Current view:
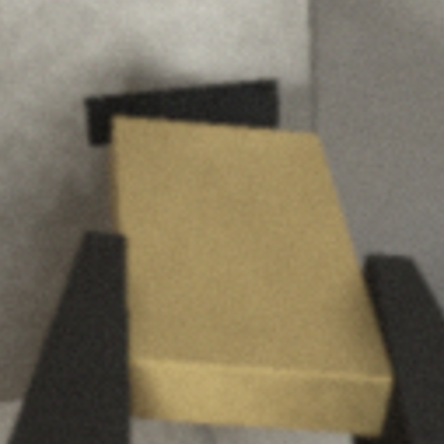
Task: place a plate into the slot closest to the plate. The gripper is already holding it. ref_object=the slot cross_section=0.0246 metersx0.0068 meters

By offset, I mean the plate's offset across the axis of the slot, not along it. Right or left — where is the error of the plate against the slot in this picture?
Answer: Right

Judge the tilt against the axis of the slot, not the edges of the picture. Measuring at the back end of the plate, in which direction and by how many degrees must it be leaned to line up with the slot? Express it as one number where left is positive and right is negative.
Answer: -3°

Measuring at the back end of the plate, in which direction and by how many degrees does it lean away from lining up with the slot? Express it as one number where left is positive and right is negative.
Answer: +3°

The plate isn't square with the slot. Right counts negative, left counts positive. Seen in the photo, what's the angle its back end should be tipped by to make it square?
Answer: -3°

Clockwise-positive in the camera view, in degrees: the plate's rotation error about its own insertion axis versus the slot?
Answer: 10°

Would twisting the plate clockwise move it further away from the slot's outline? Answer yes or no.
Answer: Yes

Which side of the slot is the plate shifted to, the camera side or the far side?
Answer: The camera side, 1.0 mm.

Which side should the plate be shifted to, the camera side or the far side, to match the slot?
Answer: The far side, 1.0 mm.

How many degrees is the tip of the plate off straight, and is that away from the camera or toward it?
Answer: 2°, toward the camera

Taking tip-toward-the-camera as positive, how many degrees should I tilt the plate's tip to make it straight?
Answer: -2 degrees

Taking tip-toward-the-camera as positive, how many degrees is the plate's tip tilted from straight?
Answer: 2 degrees
